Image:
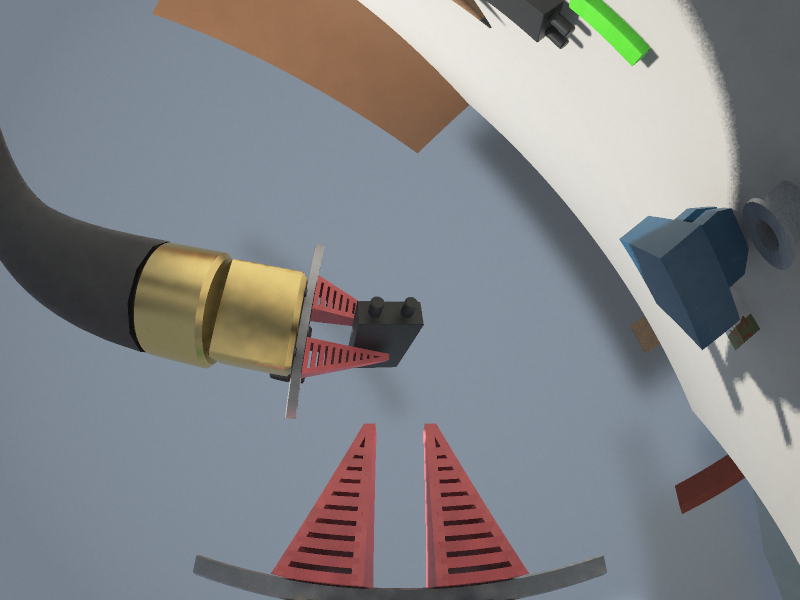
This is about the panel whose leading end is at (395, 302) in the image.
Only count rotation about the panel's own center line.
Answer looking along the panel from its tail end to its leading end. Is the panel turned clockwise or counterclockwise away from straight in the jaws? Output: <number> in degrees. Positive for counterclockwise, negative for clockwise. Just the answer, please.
-9
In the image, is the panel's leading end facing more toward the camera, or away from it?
Toward
